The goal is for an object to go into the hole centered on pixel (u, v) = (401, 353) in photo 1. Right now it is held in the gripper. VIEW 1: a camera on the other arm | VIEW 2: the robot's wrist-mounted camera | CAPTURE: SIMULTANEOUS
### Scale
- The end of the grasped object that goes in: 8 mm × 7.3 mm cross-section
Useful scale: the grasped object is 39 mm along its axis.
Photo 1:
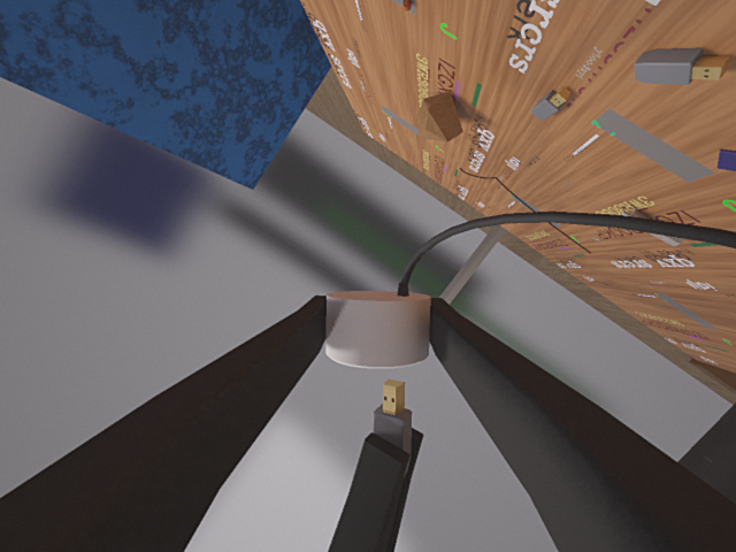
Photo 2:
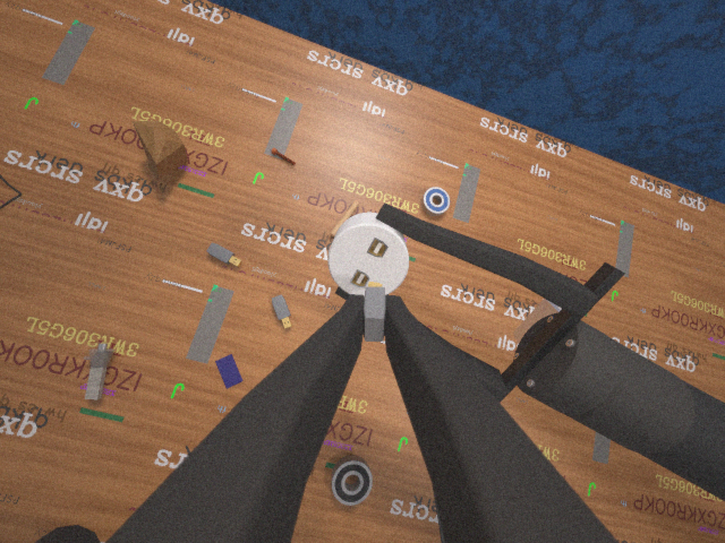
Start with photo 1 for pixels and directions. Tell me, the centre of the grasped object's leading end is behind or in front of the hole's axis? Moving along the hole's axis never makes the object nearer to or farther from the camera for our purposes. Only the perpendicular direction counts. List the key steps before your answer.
Photo 1: tip at [393, 383], hole at [401, 353]
Photo 2: tip at [375, 288], hole at [360, 279]
Let g be the gap along the axis, d the offset away from photo 1's camera, and s the offset to the right in photo 1
s ≈ -3.4 mm
In photo 1 it looks 12.5 mm out along the axis: 0.96 g - 0.27 d = 12.5
In photo 2 it looks 8.6 mm across the axis (right is positive): -0.96 d - 0.28 s = 8.6
Solving: g = 10.8 mm, d = -8.0 mm
Final answer: In front
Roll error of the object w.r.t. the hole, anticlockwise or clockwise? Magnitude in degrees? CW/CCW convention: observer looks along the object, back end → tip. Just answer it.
Anticlockwise, 27 degrees
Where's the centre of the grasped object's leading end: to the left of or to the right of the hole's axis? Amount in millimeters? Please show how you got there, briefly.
Tip at [393, 383], hole at [401, 353]
Gap along the axis ≈ 10.7 mm
Pushed straight in, it lands at [393, 358]
Its miss has a component of 7.8 px to the left
Scale that way ≈ 2.28 px/mm
Offset = 7.8 / 2.28 = 3.4 mm
Final answer: Left, 3.4 mm
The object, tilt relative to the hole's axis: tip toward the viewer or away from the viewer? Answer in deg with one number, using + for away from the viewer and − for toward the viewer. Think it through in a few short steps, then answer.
Tip at [393, 383]
20 mm back along its center line: [392, 428]
If it were straight, that would be at [392, 428]
The difference has a component of 0.0 px away from the viewer
At about 1.21 px/mm, that's 0.0 / 1.21 = 0.0 mm
Its back end leans asin(0.0 / 20) = 0° that way
Final answer: 0
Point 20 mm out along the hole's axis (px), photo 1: [400, 397]
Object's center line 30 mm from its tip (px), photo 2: [374, 318]
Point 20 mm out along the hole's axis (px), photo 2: [358, 296]
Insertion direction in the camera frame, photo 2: [0.02, -0.42, 0.91]
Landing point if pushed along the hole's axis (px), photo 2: [375, 279]
